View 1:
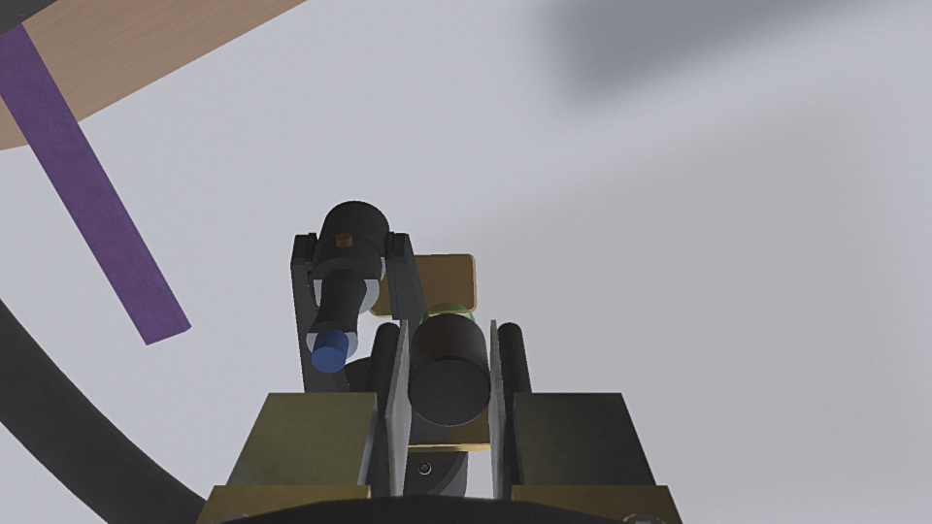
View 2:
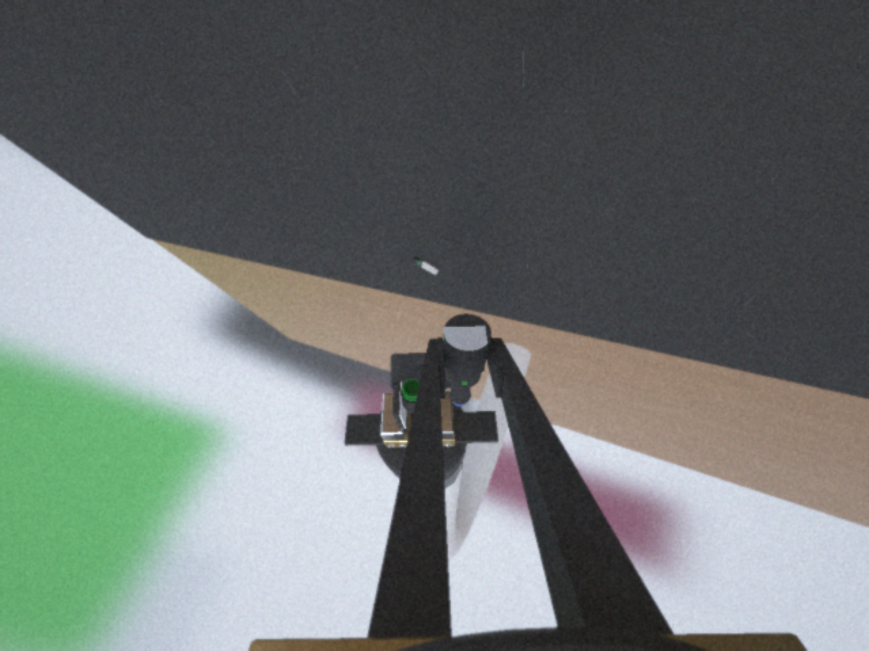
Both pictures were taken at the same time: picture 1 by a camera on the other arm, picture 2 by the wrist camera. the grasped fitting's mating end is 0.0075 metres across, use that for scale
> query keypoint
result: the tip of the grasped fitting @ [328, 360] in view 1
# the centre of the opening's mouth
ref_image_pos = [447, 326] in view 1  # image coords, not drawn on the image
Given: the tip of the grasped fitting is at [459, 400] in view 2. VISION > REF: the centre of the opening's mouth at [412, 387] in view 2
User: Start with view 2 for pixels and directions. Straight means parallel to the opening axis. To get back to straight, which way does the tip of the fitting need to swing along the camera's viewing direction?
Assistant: Away from the camera

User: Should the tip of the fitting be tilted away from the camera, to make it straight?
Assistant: Yes

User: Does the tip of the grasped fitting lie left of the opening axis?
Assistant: no

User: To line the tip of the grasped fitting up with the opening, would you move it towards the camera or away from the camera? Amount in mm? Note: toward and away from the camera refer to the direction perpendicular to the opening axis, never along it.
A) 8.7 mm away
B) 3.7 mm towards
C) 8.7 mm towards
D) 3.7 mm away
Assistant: A

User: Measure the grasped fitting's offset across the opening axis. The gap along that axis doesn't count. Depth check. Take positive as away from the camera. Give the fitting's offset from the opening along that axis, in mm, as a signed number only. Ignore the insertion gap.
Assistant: -8.7

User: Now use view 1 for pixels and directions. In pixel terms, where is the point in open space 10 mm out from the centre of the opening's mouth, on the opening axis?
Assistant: [447, 304]

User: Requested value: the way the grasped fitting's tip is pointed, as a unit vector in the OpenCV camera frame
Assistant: [0.03, 0.52, -0.86]

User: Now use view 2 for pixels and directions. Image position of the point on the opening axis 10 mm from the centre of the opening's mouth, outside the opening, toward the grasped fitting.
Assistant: [411, 379]

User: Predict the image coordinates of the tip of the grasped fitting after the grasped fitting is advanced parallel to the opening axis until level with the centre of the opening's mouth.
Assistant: [459, 402]

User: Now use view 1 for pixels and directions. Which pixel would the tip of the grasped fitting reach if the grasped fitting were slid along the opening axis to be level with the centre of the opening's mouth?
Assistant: [326, 367]

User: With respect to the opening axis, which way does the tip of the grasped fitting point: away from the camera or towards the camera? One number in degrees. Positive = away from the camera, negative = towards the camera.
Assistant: 7.5

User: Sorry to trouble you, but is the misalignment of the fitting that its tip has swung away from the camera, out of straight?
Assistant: Yes

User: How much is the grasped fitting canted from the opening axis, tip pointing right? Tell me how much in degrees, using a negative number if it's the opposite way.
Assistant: 1.3
